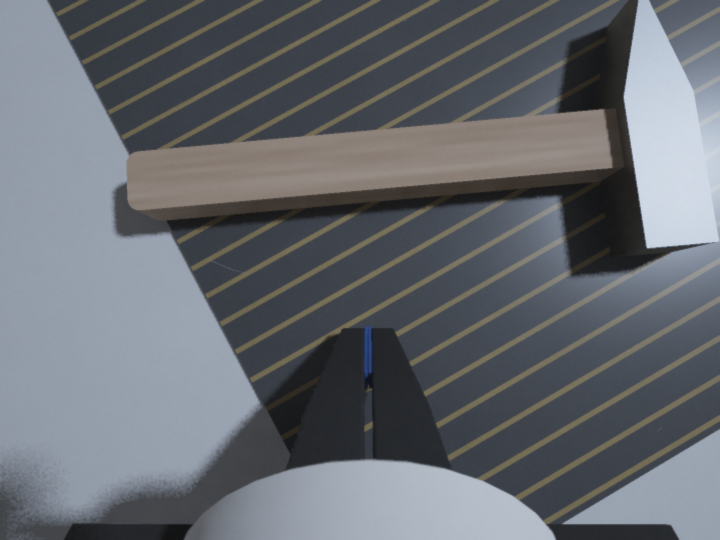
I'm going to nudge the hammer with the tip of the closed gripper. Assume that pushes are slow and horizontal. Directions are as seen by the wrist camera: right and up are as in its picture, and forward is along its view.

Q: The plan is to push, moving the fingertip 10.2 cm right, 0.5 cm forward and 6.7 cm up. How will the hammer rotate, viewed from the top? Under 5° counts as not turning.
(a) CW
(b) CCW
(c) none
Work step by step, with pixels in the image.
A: The push goes from (367, 334) to (664, 138).
In the image, it goes mostly right.
The center of mass is at (614, 151). Projected to the push's height, it's at (606, 157).
The push's line passes below the center of mass.
Pushing right, below the center of mass, turns it counterclockwise.
Answer: b
